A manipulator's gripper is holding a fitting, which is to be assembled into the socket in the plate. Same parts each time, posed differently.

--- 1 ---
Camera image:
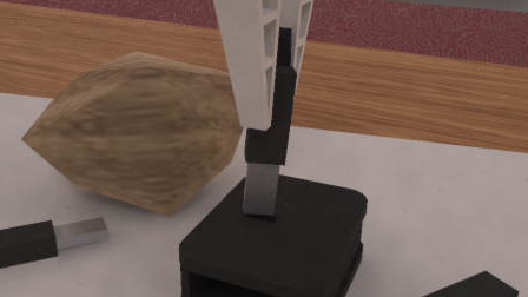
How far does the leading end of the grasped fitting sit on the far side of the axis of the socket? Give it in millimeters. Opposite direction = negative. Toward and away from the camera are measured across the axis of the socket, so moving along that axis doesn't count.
-1.1
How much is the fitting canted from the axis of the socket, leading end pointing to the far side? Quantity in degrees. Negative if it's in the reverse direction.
-1.6
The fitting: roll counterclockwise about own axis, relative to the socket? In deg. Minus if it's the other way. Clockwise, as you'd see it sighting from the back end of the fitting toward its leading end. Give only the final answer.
26.8
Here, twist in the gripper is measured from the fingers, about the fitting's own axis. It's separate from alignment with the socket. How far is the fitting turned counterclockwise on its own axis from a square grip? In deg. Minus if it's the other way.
26.6
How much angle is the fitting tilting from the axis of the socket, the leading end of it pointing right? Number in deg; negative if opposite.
-5.2
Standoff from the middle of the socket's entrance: 2.5 mm

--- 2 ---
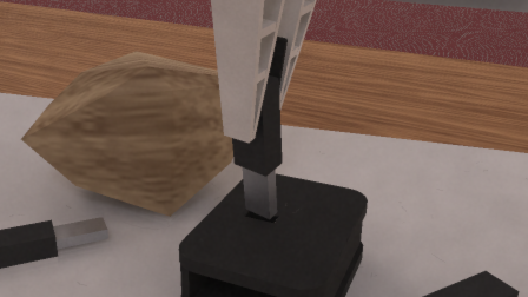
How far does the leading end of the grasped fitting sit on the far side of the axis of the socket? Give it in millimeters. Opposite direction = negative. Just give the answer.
-1.4
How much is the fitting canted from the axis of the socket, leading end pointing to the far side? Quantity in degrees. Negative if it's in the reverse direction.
9.3
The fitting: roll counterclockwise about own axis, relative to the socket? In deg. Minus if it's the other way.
-14.6
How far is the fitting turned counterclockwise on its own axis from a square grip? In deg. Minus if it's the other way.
-14.6
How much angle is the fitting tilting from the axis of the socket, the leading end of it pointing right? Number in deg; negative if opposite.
3.9
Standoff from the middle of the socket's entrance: 2.8 mm

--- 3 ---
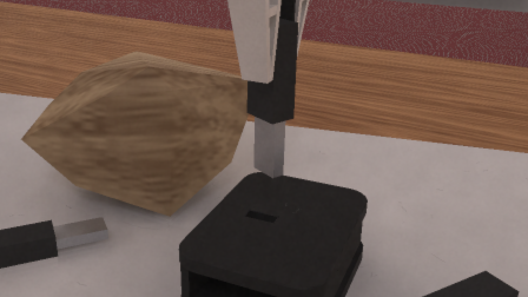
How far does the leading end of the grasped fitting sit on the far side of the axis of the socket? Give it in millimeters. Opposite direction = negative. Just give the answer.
-0.5
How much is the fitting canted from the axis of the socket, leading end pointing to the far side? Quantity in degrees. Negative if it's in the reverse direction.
-0.7
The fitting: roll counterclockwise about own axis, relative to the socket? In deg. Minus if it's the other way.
-29.0
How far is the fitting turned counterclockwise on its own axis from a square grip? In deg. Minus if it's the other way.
-29.0
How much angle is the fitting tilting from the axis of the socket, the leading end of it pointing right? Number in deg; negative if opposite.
-0.4
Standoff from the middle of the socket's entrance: 17.9 mm

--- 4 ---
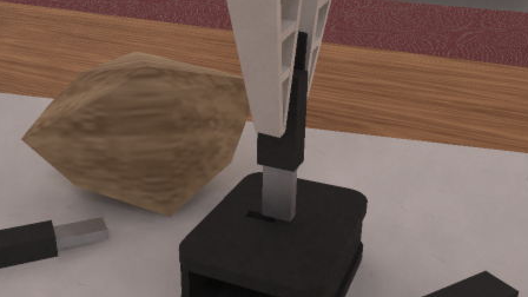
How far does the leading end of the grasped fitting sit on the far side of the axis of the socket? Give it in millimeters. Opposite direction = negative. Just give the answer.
-3.5
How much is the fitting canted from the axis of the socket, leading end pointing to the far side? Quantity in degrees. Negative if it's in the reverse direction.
0.1
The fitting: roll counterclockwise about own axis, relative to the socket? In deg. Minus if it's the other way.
-1.3
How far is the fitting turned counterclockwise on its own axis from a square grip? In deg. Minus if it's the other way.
0.2
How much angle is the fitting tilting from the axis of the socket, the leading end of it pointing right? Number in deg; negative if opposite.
-0.2
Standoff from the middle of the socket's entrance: 2.5 mm

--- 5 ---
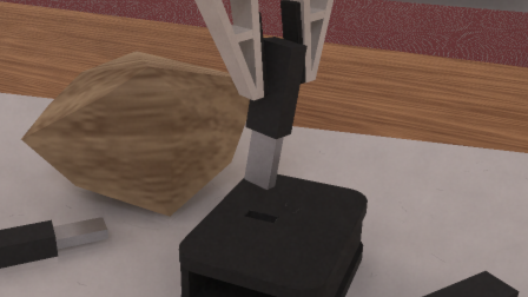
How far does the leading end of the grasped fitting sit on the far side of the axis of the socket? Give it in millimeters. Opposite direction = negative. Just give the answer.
6.8
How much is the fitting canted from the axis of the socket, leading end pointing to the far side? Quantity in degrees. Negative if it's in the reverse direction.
-2.1
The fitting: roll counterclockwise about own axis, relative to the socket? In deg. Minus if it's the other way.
-14.7
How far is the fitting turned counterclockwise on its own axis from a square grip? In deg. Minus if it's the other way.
17.6
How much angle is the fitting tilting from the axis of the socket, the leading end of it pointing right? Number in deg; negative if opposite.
-7.8
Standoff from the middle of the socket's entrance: 9.6 mm

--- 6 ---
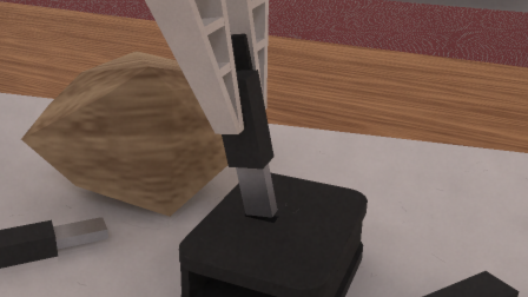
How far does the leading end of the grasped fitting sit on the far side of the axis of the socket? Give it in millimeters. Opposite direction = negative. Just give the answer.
0.1
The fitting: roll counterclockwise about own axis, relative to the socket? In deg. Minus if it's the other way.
-3.4
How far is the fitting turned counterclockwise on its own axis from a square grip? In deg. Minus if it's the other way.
0.0
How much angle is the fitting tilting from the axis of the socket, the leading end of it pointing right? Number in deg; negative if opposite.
10.9
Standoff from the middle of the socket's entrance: 1.2 mm

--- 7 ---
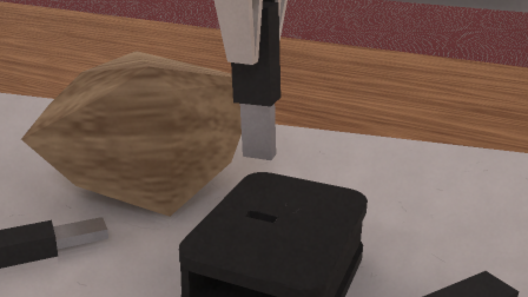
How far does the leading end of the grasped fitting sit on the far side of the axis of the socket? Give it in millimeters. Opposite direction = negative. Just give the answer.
1.0
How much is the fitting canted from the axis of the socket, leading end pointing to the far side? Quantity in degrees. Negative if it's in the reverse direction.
0.3
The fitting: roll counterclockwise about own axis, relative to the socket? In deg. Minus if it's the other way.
0.0
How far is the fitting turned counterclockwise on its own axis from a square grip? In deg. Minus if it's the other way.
0.0
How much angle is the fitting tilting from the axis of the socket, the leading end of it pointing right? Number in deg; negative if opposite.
3.0
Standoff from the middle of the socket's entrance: 22.9 mm
